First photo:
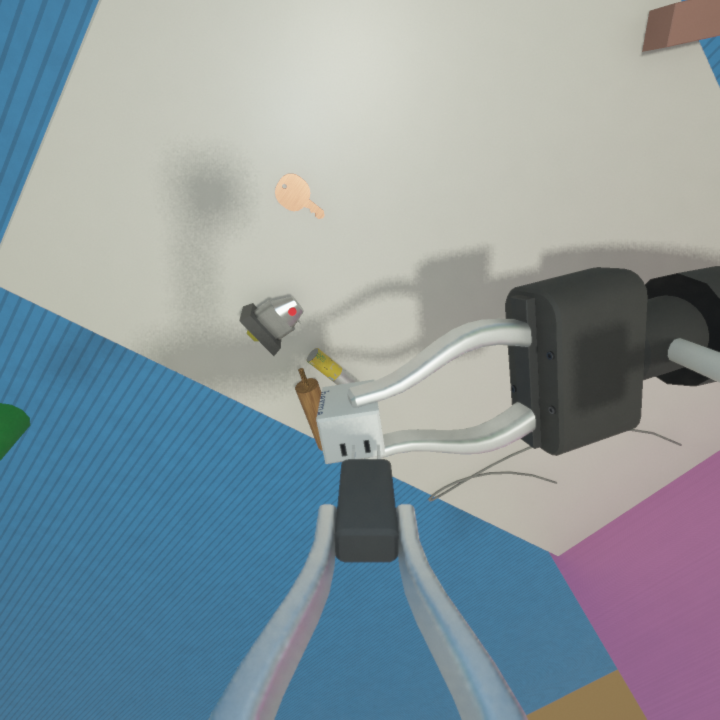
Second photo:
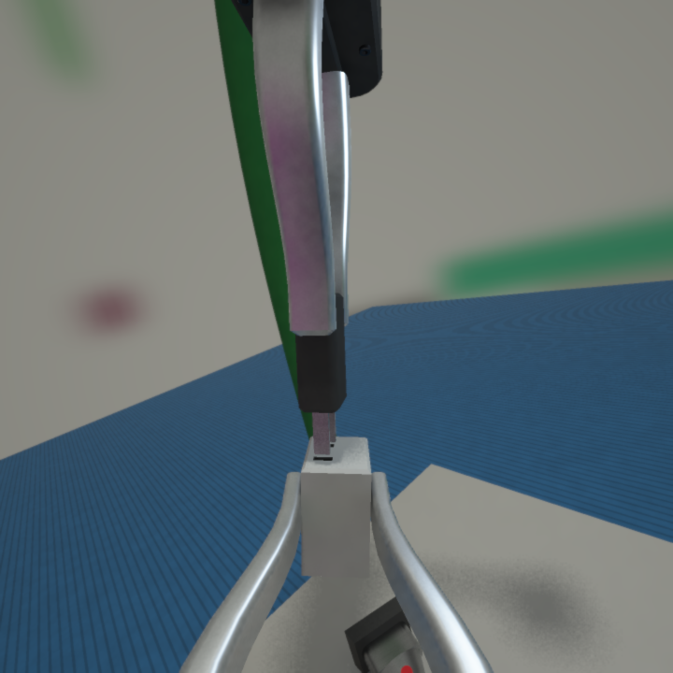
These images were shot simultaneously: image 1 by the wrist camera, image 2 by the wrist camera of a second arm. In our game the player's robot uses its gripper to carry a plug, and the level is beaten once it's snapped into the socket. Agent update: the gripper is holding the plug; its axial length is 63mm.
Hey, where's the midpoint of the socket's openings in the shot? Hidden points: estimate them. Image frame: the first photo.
(355, 448)
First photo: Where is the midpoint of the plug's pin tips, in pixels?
(366, 449)
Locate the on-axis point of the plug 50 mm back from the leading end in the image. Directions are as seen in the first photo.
(366, 522)
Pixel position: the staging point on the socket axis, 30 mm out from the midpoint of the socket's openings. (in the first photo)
(355, 483)
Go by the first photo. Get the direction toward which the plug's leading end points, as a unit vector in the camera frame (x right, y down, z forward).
[0.01, -0.36, 0.93]
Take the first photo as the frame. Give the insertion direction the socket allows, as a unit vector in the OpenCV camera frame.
[-0.02, -0.31, 0.95]
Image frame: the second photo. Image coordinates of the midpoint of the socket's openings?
(324, 451)
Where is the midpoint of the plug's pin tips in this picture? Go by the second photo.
(325, 447)
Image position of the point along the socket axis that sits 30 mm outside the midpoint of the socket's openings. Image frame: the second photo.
(324, 383)
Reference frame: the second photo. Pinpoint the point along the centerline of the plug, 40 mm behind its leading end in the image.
(321, 351)
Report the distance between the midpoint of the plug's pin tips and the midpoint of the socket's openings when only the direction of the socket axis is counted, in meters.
0.0044 m
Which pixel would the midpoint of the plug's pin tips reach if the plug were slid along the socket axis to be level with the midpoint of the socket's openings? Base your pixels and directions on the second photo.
(325, 458)
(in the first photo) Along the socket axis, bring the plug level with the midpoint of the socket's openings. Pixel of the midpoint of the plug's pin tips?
(365, 445)
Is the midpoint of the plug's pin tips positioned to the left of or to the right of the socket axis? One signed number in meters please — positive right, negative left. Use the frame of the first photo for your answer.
0.0056
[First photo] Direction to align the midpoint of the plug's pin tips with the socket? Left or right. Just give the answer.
Left
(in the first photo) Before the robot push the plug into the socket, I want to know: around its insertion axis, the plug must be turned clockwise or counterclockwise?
Counterclockwise
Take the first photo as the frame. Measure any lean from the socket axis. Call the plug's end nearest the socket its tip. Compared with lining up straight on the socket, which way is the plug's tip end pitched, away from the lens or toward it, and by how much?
Toward the lens, 2.8°
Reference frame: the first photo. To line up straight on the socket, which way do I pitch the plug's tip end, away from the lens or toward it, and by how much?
Away from the lens, 2.8°
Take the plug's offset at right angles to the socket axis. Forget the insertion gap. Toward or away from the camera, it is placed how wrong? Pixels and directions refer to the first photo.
Too much toward the camera
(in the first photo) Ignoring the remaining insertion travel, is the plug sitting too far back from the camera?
No.
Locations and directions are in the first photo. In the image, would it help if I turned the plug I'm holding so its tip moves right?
No
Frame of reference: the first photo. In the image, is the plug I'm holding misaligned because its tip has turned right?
Yes
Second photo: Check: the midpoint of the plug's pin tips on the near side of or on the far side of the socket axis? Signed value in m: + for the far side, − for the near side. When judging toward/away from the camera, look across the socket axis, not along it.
-0.0058
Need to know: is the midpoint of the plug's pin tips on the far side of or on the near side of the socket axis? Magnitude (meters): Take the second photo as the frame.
Near side, 0.0058 m
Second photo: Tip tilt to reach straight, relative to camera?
2.2° away from the camera.
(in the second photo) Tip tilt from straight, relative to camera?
2.2° toward the camera.
